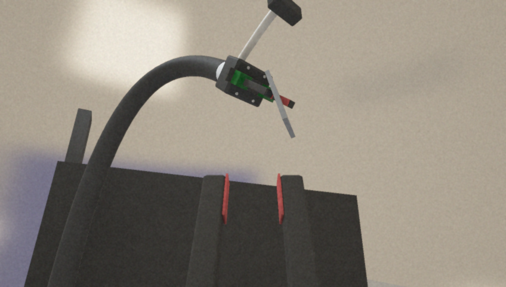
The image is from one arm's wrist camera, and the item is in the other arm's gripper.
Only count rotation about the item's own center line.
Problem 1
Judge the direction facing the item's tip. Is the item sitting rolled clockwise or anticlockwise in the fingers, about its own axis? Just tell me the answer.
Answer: clockwise
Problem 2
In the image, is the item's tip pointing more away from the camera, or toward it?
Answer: toward
